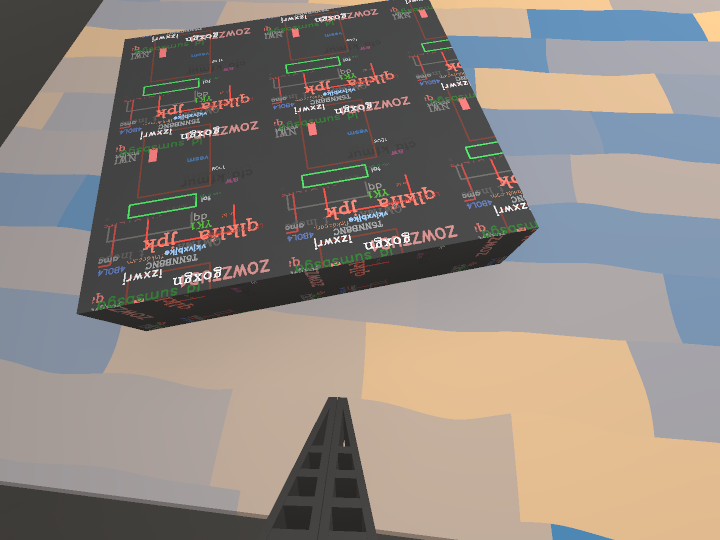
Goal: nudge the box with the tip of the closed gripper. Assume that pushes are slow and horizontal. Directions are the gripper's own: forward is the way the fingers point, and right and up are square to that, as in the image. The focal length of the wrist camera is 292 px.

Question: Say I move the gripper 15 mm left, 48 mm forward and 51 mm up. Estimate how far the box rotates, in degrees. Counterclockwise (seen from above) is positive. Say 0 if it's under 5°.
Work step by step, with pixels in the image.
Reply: The push goes from [338, 412] to [310, 226].
In the image, it goes mostly up.
The center of mass is at [301, 144]. Projected to the push's height, it's at [296, 125].
The push's line passes through the center of mass.
Pushing up, through the center of mass, slides it with almost no turn.
Answer: 0

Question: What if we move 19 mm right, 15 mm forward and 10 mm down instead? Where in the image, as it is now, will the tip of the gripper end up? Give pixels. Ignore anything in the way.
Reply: [392, 403]

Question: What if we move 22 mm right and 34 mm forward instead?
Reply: [396, 350]

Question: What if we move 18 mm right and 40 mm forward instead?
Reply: [386, 342]

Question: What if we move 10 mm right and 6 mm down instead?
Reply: [368, 427]
